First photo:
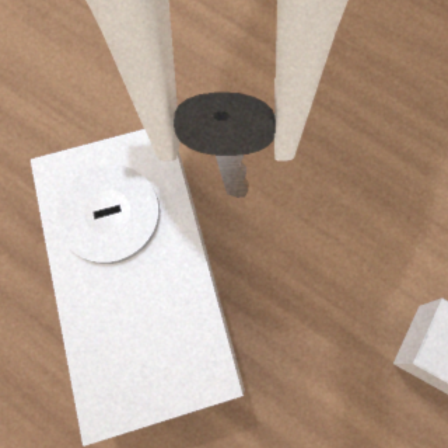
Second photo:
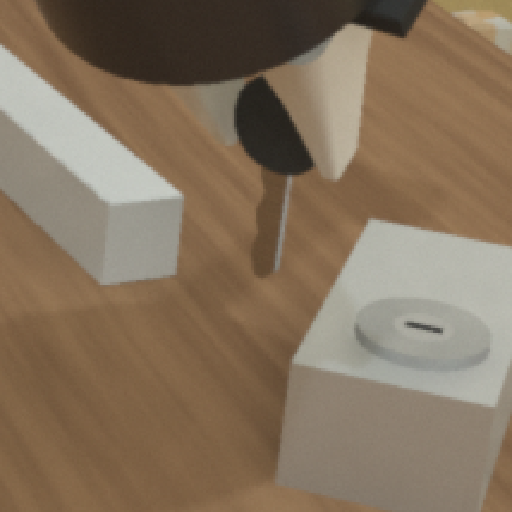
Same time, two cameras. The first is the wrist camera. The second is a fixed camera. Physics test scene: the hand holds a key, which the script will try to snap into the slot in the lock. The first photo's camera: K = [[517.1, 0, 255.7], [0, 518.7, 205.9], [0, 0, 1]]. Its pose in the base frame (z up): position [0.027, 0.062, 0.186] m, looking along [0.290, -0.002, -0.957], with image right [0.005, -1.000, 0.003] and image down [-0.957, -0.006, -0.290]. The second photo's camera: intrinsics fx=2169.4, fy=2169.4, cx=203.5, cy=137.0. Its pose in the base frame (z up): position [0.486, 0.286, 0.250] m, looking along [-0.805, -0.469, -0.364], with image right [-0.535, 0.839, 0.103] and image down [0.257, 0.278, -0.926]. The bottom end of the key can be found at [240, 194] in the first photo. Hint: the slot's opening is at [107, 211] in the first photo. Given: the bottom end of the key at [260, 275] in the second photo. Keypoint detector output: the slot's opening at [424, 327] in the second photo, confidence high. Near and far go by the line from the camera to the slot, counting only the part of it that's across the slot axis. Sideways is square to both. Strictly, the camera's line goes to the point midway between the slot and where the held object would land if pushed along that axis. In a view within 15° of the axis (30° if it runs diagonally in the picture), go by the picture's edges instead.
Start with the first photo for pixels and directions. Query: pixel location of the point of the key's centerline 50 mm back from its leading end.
[220, 103]
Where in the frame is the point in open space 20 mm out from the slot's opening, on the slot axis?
[87, 191]
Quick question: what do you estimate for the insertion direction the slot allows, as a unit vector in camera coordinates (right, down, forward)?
[0.00, 0.29, 0.96]
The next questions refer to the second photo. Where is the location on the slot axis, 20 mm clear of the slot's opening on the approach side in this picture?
[436, 248]
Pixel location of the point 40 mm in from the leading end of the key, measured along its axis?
[282, 125]
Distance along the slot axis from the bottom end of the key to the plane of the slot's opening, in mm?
1.2 mm
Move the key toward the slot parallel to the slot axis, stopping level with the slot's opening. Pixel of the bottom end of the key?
[259, 279]
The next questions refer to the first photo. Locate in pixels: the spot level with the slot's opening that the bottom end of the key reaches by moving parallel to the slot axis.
[240, 195]
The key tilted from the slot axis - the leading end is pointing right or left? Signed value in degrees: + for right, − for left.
1
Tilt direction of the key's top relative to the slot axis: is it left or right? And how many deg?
Left, 1°
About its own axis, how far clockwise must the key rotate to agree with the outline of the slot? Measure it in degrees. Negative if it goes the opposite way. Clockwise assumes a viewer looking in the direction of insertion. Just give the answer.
-17
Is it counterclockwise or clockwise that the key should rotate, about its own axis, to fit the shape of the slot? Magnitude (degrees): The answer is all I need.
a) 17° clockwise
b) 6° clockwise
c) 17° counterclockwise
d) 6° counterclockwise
c
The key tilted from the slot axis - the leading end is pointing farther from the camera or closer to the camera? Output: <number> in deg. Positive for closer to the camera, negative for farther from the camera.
6
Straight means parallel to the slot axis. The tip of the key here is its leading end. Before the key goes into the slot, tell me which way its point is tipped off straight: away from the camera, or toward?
Toward
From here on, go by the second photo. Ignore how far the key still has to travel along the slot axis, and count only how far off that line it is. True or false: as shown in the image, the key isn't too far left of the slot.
False
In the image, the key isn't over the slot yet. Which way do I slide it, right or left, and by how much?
Right, 39.2 mm
